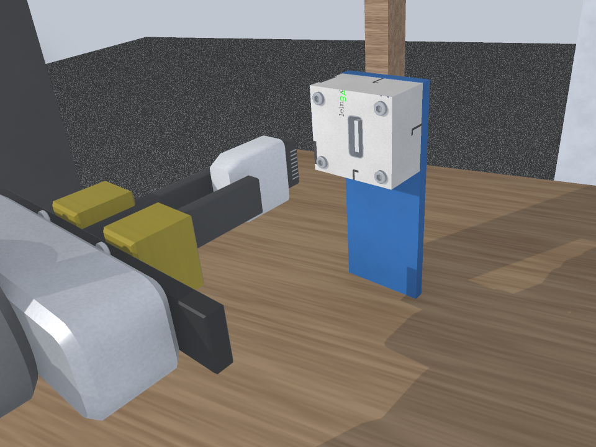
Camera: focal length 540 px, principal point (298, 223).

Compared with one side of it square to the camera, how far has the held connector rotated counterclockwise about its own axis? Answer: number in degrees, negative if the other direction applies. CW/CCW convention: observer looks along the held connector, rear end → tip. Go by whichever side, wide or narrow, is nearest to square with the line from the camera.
-30
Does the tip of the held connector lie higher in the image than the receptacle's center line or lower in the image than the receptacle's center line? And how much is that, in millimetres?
Higher, 3 mm
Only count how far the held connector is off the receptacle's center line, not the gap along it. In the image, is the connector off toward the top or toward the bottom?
Top
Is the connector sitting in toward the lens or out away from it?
in
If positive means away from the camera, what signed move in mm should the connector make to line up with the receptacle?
+5 mm
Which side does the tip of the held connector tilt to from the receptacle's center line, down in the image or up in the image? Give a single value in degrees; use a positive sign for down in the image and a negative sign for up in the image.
0
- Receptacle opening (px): (355, 137)
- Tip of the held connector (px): (291, 160)
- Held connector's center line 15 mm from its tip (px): (265, 173)
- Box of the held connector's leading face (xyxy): [282, 136, 299, 184]
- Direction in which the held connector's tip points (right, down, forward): [0.66, -0.40, 0.64]
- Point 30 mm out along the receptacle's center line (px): (314, 157)
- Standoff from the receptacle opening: 47 mm
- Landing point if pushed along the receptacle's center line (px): (360, 127)
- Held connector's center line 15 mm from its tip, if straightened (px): (265, 173)
